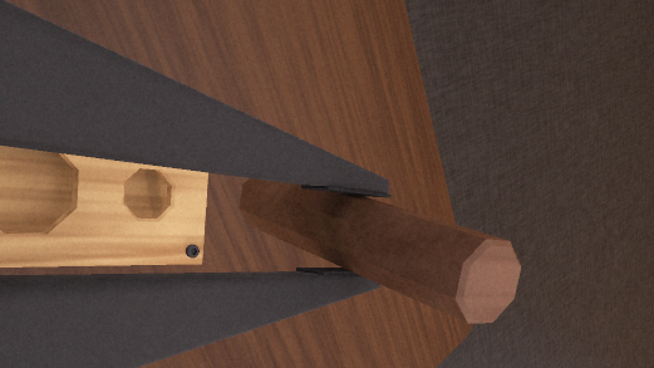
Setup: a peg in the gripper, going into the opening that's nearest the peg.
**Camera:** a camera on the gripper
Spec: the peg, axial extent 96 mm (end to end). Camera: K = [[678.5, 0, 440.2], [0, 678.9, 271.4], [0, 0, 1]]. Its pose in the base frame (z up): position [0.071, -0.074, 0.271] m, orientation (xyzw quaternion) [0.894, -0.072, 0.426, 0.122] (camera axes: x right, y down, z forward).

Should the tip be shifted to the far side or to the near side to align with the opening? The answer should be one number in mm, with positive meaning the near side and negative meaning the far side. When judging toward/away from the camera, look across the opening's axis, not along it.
-4
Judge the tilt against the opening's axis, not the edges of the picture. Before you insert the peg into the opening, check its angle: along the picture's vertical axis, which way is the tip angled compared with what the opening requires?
Up
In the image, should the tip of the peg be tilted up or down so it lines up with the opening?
down
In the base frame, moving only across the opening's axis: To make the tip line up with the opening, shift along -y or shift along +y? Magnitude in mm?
-y, 6 mm
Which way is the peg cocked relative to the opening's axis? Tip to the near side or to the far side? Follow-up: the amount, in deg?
far side, 8 degrees
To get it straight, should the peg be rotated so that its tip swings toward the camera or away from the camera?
Toward the camera
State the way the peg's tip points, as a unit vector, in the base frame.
[0.17, 0.07, -0.98]
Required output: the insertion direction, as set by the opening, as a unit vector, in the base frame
[0.00, 0.00, -1.00]
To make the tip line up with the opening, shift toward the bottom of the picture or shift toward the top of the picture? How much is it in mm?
down, 5 mm
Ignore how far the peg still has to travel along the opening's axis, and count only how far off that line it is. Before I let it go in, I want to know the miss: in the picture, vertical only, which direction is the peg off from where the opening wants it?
Up
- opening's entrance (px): (149, 194)
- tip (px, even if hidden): (266, 198)
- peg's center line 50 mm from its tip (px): (362, 234)
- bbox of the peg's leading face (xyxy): [241, 172, 289, 224]
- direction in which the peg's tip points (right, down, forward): [-0.66, -0.26, 0.70]
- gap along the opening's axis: 75 mm
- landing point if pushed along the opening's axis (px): (139, 180)
